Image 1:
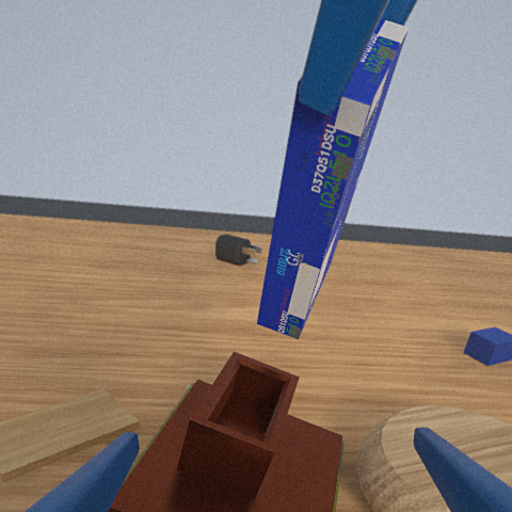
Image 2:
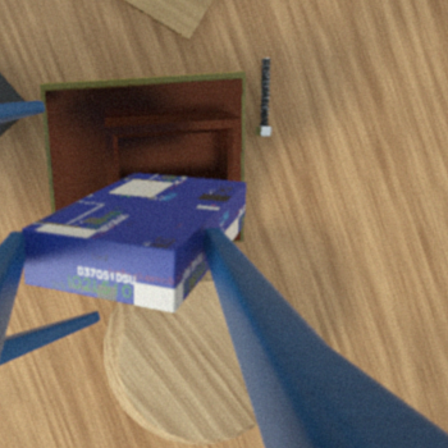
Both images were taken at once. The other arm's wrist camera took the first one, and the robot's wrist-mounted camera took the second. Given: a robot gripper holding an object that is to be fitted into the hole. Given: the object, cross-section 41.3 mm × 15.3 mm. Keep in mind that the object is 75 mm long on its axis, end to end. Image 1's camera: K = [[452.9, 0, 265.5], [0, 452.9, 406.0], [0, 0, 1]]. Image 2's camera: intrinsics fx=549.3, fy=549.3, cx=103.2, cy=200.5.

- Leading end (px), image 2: (188, 198)
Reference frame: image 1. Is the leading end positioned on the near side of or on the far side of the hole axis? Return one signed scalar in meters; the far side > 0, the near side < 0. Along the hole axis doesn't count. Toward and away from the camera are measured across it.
0.000
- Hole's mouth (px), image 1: (251, 395)
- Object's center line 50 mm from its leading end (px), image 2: (134, 238)
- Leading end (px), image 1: (296, 292)
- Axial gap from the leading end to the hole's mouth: 0.050 m
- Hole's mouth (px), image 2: (173, 160)
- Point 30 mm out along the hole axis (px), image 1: (272, 335)
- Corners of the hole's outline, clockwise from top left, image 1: (241, 360), (286, 378), (264, 438), (208, 417)
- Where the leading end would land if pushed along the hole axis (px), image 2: (173, 167)
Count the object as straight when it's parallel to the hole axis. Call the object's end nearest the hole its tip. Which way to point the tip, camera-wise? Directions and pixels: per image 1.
Toward the camera.
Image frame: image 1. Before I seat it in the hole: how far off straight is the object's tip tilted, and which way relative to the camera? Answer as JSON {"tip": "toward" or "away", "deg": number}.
{"tip": "away", "deg": 25}
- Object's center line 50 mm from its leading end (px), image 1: (330, 160)
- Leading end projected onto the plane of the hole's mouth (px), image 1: (257, 398)
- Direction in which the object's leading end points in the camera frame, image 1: [-0.13, 0.49, 0.86]
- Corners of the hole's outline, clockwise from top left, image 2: (117, 138), (228, 132), (228, 182), (120, 188)
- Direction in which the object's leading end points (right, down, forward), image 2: [0.44, -0.23, 0.87]
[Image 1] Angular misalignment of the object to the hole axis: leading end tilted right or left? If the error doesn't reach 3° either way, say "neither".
Right
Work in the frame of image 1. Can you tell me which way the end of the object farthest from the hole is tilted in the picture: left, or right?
Left
